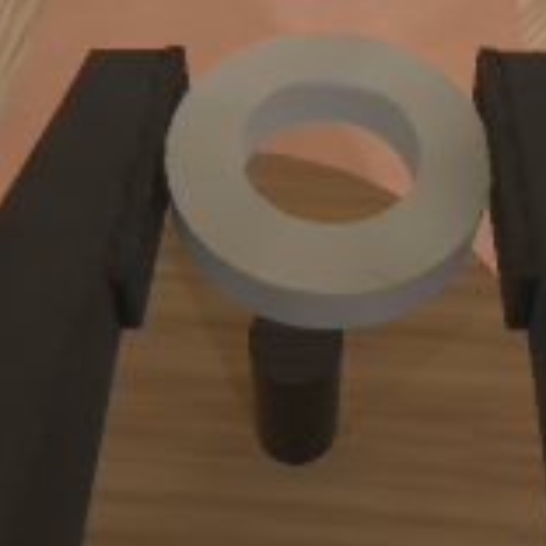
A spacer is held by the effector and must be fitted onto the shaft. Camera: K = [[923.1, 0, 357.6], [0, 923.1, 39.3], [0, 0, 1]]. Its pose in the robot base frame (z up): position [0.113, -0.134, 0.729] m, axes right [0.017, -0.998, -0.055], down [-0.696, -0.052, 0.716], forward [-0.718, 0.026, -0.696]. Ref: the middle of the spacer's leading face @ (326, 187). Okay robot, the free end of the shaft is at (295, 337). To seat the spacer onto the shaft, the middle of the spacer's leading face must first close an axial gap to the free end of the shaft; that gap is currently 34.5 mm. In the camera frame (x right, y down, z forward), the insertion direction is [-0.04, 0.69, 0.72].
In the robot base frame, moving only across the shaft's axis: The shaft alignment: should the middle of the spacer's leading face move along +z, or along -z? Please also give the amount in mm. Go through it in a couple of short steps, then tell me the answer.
Move right ≈ -2.8 mm, along [-0.03, -1.00, -0.08]
Move to the far side ≈ 3.8 mm, along [0.00, 0.08, -1.00]
z: -2.8 × -0.08 + 3.8 × -1.0 = -3.6 mm
Final answer: -z, 3.6 mm

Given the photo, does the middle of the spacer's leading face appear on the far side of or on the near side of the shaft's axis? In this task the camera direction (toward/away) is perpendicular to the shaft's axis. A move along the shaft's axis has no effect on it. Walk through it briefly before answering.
Leading end at (326, 187), shaft at (295, 337)
Gap along the axis ≈ 34.5 mm
Pushed straight on, it lands at (321, 370)
Its miss has a component of 33.0 px to the near side
Scale that way ≈ 8.66 px/mm
Offset = 33.0 / 8.66 = 3.8 mm
Final answer: Near side

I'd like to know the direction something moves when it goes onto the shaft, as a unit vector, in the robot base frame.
[-1.00, 0.03, 0.00]

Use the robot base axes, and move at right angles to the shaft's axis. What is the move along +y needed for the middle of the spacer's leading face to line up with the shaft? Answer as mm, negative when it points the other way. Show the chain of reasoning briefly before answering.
Move right ≈ -2.8 mm, along [-0.03, -1.00, -0.08]
Move to the far side ≈ 3.8 mm, along [0.00, 0.08, -1.00]
y: -2.8 × -1.0 + 3.8 × 0.08 = 3.1 mm
Final answer: 3.1

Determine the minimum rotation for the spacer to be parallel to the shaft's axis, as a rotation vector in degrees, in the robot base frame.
[0, 0, 2]

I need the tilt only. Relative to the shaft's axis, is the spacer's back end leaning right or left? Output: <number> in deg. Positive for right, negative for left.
2

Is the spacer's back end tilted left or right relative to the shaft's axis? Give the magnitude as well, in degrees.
Right, 2°

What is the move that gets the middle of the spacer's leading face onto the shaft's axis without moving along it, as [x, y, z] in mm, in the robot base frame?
[0.1, 3.1, -3.6]

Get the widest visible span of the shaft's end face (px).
96 px

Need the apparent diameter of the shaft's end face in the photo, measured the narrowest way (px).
89 px

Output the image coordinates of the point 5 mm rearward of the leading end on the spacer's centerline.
(330, 149)

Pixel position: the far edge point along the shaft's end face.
(296, 294)

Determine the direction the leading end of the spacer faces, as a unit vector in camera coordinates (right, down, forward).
[-0.08, 0.70, 0.71]

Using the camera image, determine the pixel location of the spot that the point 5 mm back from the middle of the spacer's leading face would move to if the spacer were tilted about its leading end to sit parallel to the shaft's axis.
(328, 150)
